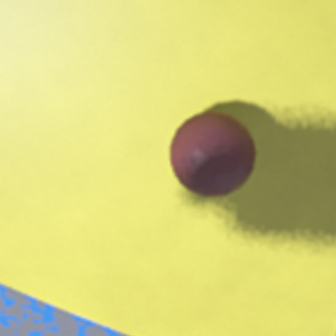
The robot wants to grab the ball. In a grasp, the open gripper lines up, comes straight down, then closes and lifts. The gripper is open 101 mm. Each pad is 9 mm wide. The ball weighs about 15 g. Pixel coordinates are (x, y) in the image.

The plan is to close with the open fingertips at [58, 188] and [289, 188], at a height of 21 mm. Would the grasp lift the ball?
No.
